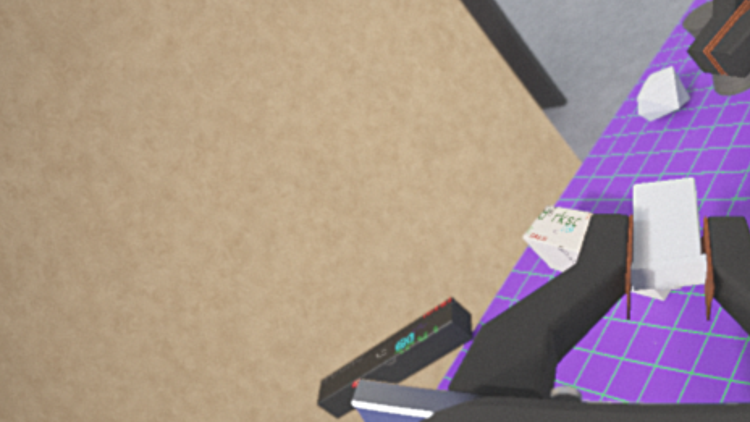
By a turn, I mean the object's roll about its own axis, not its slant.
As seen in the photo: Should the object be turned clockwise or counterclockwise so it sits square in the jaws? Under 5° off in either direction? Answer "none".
Clockwise
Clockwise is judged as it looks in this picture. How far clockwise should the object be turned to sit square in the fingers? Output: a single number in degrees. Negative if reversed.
9.6
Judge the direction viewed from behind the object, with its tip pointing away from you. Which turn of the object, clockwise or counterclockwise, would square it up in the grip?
Clockwise
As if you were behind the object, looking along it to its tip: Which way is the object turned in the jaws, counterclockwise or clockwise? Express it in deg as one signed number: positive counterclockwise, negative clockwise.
9.6
